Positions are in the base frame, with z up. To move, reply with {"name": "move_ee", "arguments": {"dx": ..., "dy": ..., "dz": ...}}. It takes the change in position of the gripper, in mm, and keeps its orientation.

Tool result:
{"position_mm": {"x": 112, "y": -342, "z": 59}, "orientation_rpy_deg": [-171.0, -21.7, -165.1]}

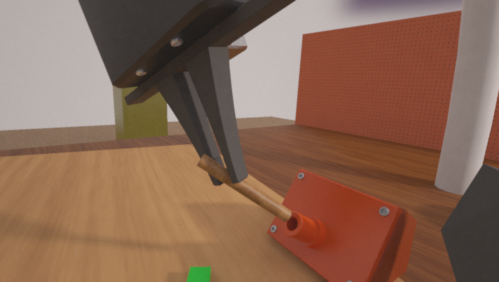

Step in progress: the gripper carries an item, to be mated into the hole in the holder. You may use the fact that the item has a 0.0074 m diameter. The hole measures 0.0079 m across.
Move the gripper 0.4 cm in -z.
{"name": "move_ee", "arguments": {"dx": 0, "dy": 0, "dz": -4}}
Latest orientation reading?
[-171.0, -21.7, -165.1]
